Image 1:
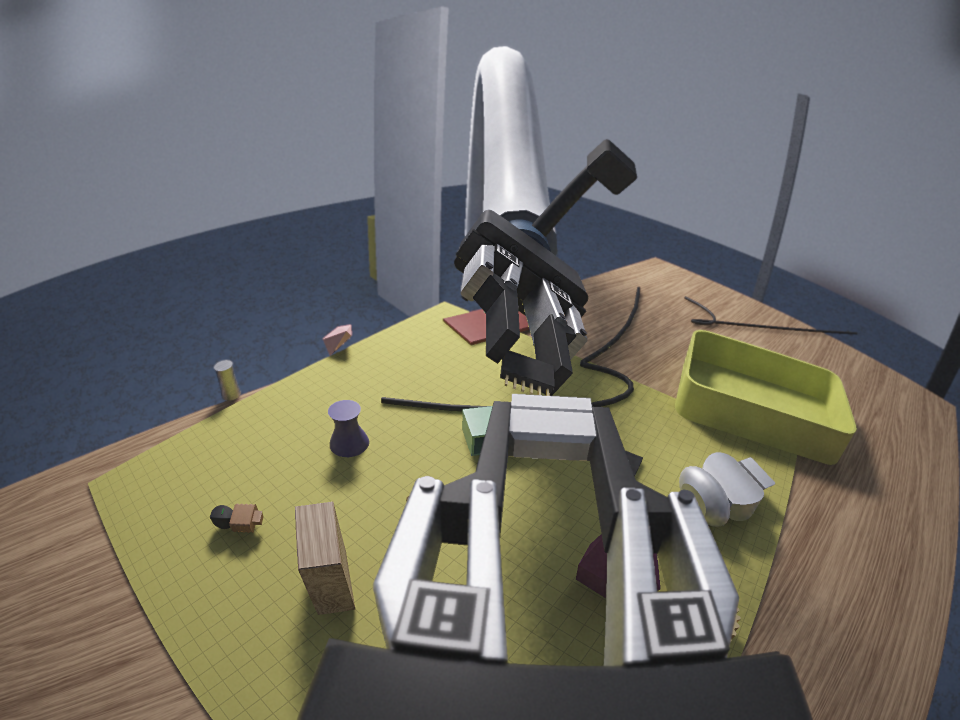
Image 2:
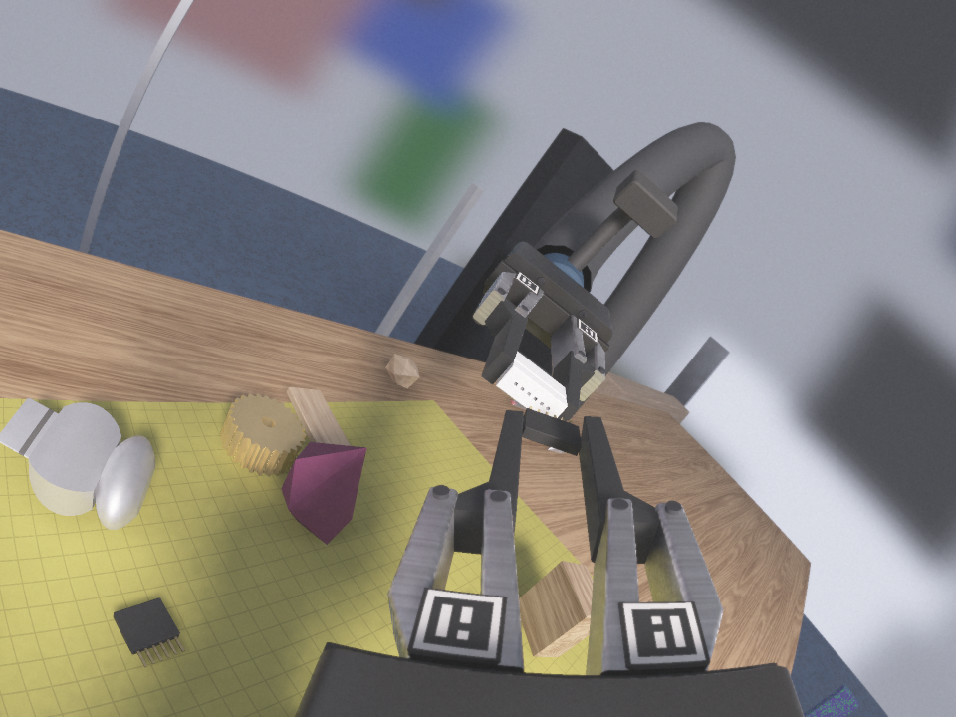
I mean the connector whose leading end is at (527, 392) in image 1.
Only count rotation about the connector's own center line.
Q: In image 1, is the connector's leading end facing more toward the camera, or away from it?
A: Toward
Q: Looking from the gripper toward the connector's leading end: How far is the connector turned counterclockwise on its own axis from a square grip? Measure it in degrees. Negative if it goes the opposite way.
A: -16
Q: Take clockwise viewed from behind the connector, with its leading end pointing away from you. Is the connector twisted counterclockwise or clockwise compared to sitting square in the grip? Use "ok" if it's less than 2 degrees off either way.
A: Clockwise
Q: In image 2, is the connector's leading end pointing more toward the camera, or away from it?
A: Away
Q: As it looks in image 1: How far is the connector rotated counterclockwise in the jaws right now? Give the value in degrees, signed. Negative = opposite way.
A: +16
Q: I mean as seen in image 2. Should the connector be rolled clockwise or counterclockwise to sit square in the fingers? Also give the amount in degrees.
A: Counterclockwise, 16 degrees
